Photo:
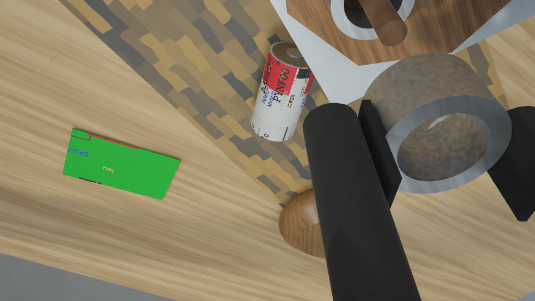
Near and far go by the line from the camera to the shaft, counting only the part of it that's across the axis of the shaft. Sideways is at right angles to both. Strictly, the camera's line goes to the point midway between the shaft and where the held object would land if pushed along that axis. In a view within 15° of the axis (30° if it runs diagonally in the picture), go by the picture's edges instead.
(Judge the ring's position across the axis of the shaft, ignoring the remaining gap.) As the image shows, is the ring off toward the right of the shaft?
No

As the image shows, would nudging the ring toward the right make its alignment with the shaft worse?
No

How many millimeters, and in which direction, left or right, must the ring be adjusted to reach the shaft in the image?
3.2 mm, right

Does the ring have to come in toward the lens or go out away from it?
in

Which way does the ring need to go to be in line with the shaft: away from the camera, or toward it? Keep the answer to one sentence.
It needs to go toward the camera.
